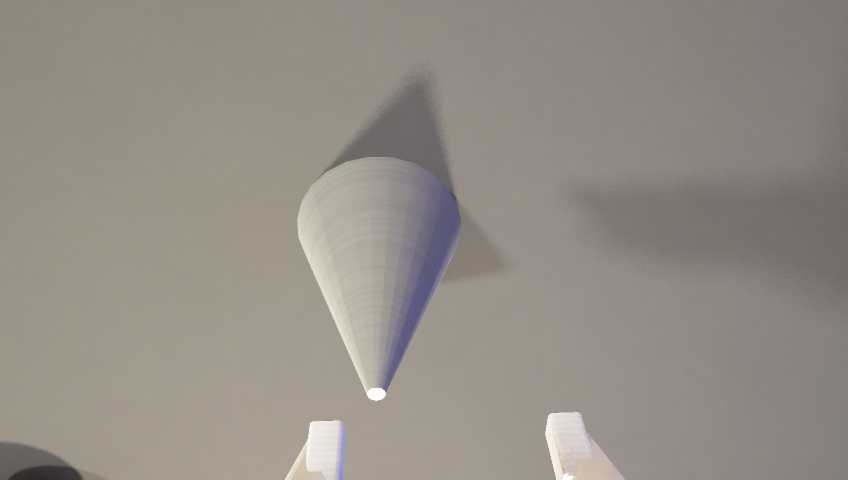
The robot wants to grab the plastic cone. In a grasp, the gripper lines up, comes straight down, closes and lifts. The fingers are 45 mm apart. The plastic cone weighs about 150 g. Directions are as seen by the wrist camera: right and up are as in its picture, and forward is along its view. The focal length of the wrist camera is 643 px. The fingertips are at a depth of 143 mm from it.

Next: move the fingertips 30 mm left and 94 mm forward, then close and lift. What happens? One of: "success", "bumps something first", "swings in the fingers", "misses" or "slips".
success

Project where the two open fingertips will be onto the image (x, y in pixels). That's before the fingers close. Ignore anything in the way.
(294, 354) and (416, 350)

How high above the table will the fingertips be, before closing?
79 mm

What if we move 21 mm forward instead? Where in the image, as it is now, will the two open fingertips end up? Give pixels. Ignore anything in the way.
(355, 405) and (530, 399)
